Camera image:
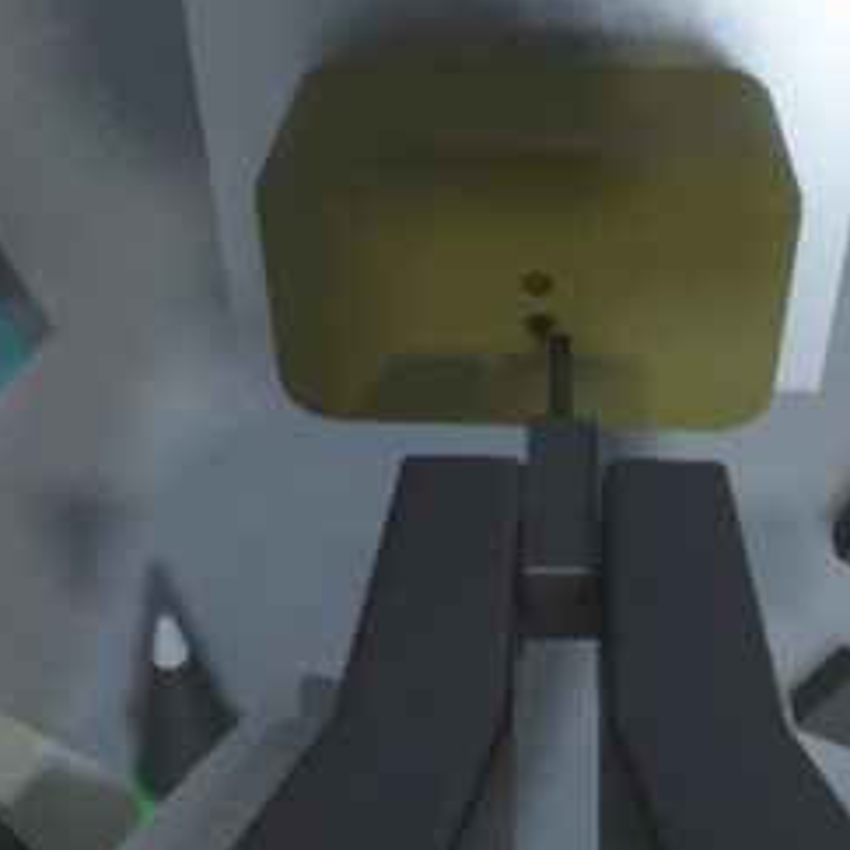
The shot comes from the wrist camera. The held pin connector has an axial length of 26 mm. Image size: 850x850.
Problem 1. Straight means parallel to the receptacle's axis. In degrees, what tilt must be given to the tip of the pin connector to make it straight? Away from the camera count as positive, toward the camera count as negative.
+10.3°
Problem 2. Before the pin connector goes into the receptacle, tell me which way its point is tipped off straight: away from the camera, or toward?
Toward
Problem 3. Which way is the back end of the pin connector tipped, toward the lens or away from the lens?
Away from the lens
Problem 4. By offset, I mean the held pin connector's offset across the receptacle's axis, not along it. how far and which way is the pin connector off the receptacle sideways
2 mm right
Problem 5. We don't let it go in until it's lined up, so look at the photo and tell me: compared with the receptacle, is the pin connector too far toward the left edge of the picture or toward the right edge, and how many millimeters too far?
Toward the right edge, 2 mm
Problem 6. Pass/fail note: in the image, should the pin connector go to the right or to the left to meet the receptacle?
To the left
